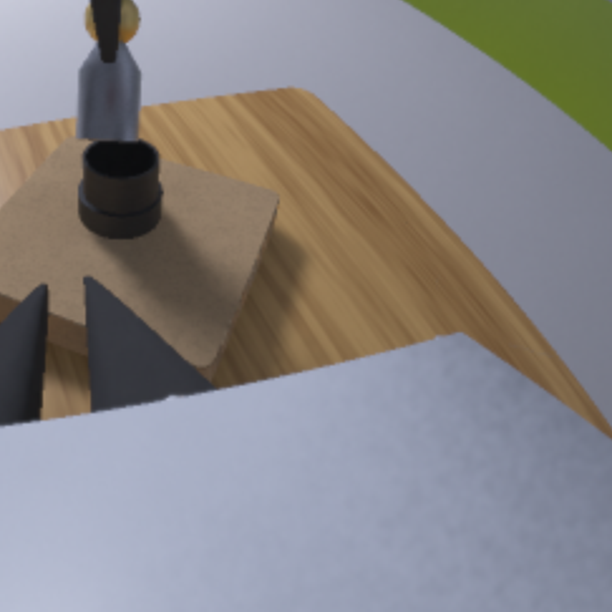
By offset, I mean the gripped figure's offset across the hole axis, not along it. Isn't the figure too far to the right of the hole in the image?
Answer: No

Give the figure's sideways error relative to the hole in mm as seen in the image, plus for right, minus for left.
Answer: -5.2 mm

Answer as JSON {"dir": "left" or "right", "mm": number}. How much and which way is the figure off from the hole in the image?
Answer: {"dir": "left", "mm": 5.2}

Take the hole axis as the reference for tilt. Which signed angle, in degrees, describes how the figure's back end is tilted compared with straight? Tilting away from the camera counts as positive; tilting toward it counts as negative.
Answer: +33.5°

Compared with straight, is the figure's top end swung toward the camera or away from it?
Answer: The top end is swung away from the camera.
